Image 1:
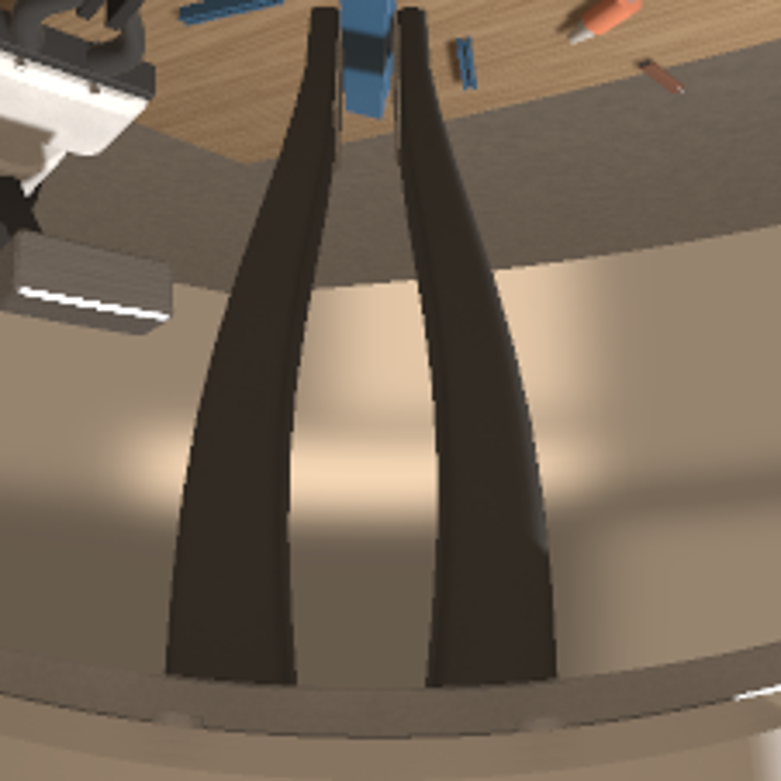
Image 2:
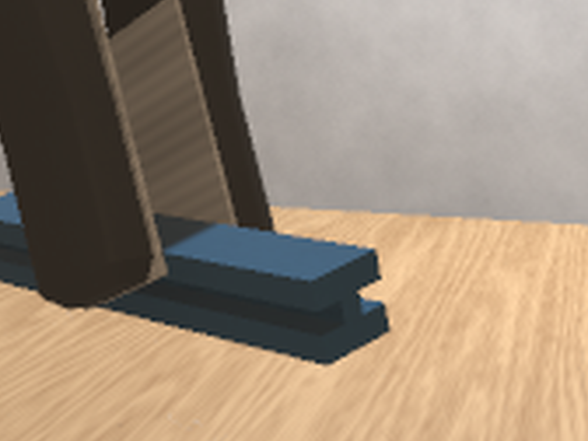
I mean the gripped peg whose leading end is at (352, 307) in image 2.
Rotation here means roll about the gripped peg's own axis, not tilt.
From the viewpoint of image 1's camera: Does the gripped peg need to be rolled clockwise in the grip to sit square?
No

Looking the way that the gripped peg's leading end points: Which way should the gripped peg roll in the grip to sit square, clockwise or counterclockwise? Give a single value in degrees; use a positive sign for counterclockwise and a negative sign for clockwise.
+14

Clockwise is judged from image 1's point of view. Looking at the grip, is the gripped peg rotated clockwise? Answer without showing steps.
Yes

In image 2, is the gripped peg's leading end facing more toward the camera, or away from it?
Toward

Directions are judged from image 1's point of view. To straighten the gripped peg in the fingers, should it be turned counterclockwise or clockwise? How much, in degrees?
14 degrees counterclockwise
